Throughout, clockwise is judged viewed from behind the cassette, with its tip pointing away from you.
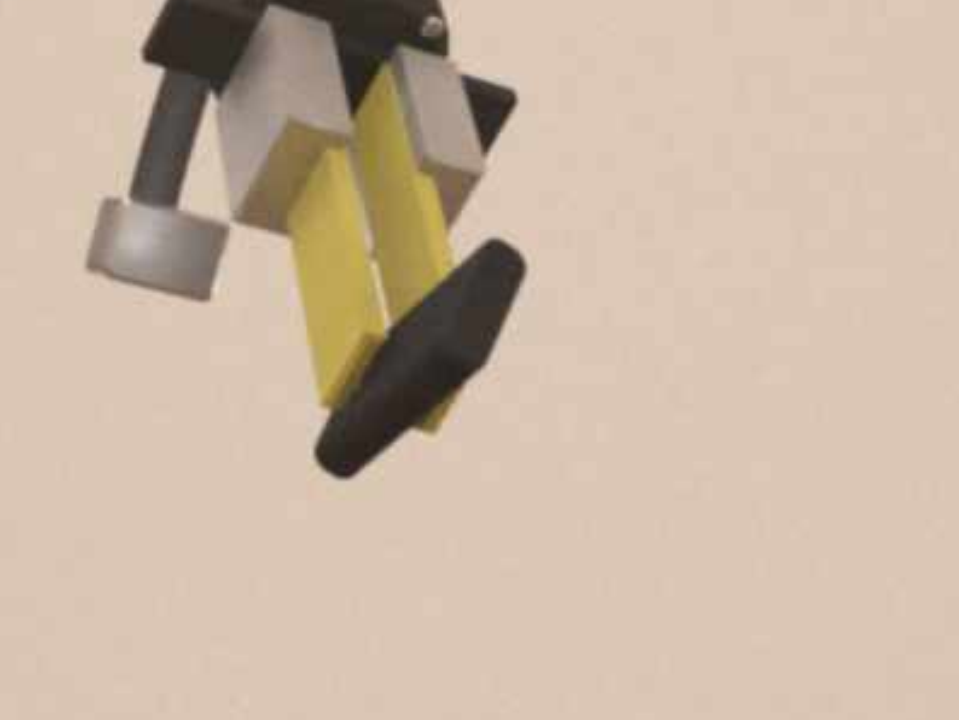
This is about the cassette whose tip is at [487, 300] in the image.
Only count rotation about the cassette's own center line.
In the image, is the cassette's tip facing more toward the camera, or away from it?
Toward
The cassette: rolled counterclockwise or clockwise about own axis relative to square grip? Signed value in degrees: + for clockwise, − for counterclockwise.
-22
